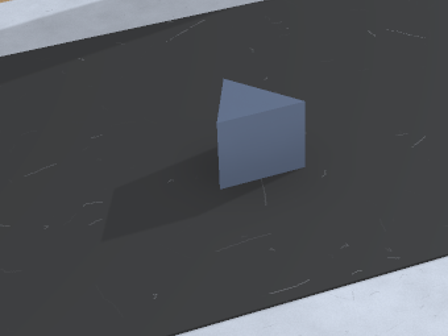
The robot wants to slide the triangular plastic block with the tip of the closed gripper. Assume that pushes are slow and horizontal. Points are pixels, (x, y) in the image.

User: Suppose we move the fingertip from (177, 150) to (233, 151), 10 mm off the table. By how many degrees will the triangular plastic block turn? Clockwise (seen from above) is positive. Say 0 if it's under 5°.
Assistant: 0

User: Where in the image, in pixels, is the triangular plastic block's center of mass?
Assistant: (249, 133)

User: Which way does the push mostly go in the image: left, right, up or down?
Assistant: right
